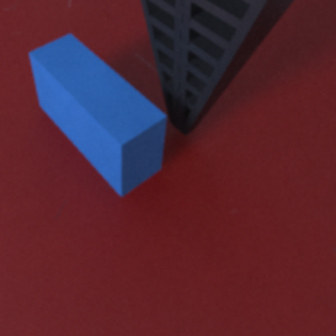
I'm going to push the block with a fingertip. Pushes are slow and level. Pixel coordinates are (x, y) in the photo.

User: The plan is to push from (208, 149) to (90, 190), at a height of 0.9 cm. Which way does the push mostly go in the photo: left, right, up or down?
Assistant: left

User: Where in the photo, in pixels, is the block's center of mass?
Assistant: (94, 110)

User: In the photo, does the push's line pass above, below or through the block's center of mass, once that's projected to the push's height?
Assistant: Below it

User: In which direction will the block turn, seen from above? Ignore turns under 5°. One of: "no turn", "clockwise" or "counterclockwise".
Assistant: clockwise
